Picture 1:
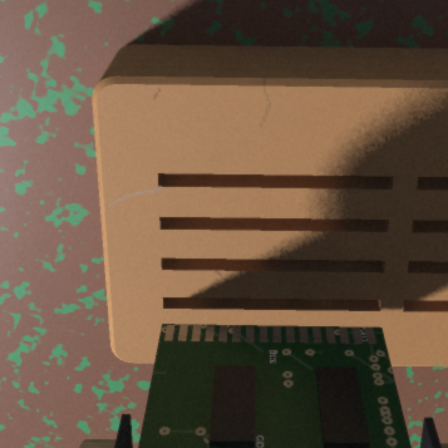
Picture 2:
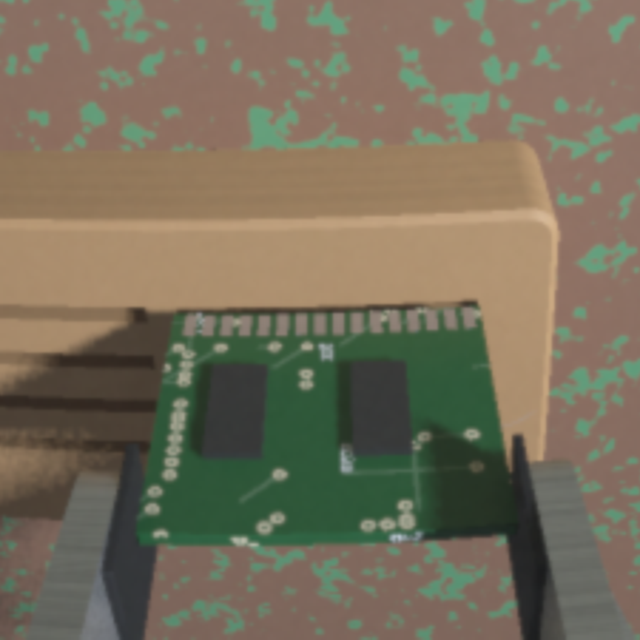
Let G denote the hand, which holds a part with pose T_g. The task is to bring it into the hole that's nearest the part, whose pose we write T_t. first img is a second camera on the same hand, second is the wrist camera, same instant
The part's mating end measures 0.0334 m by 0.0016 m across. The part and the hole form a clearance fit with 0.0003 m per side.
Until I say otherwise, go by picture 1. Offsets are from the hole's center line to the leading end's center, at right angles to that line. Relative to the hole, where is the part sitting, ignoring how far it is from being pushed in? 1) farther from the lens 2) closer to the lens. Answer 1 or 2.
1
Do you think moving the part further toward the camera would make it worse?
No
